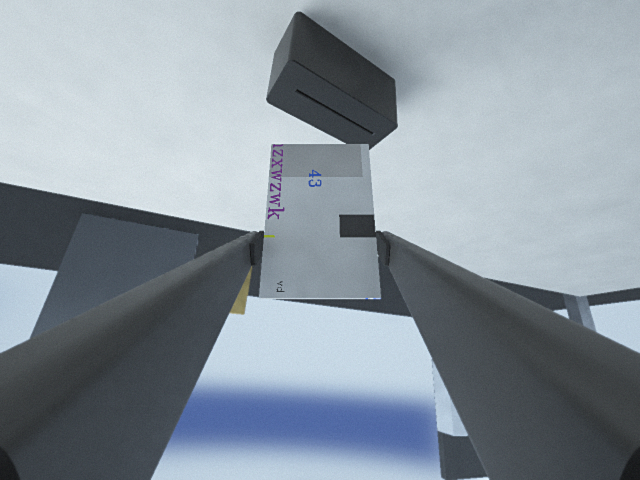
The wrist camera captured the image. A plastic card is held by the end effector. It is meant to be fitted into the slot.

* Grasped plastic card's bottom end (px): [320, 144]
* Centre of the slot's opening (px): [337, 114]
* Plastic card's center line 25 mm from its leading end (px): [320, 182]
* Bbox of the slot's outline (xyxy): [298, 90, 372, 134]
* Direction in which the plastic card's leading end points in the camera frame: [0.00, -0.92, 0.39]
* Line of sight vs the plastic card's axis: 49°
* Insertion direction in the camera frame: [0.06, -0.92, 0.38]
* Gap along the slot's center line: 21.3 mm
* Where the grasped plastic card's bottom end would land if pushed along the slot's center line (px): [322, 115]

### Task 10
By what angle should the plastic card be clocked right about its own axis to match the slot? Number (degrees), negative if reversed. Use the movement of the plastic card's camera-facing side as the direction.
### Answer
33

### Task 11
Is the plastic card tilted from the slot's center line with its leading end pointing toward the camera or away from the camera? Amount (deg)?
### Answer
0°

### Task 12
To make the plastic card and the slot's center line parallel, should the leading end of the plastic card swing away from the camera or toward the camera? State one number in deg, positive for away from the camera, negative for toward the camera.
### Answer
0

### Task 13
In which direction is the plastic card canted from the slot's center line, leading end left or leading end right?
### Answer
Left

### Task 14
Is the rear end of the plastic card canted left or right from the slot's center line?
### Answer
Right

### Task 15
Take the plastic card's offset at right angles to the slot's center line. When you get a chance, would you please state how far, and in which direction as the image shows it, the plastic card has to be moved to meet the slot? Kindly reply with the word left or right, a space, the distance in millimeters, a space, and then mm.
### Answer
right 9.1 mm

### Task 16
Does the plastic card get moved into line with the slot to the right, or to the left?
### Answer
right
